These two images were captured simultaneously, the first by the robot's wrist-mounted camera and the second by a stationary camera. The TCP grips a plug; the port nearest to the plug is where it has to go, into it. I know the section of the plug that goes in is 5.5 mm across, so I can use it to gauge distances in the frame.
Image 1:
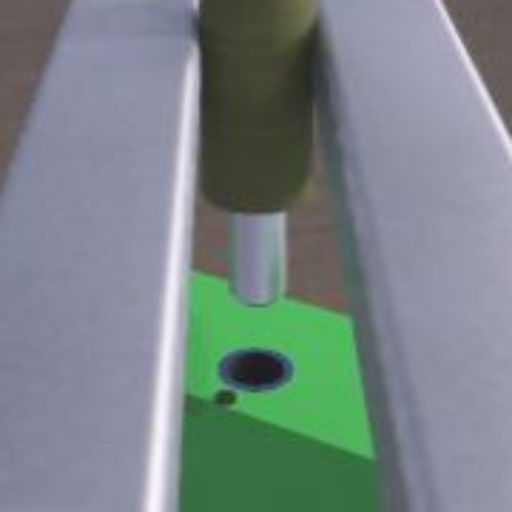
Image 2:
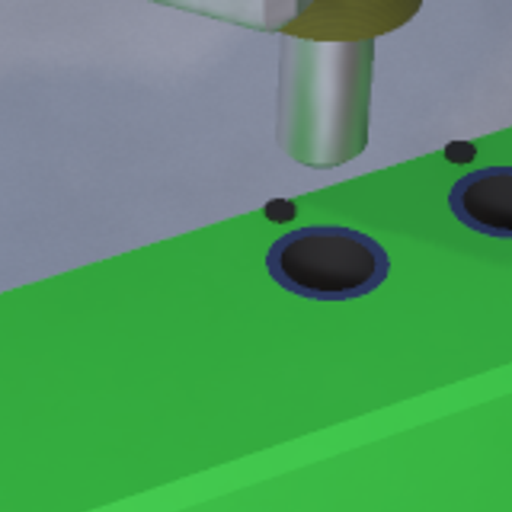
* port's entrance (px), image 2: (327, 263)
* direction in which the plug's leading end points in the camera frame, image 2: [-0.01, 0.69, 0.73]
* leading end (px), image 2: (320, 149)
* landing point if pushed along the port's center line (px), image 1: (257, 374)
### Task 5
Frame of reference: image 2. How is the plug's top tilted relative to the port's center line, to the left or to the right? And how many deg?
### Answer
0 degrees
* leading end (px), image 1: (257, 297)
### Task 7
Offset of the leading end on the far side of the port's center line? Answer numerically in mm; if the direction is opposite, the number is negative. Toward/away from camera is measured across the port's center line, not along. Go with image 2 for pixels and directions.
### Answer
0.2
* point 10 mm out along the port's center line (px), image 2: (336, 125)
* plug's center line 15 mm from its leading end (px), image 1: (256, 150)
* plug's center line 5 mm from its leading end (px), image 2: (325, 77)
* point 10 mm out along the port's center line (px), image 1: (255, 274)
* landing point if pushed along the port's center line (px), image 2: (313, 259)
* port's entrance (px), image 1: (255, 369)
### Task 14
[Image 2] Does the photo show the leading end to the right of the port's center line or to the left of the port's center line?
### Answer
left
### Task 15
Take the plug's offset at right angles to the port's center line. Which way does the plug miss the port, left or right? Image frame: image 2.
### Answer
left
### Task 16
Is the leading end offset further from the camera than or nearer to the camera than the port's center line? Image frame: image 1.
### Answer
nearer
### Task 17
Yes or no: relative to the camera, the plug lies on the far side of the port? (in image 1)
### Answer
No
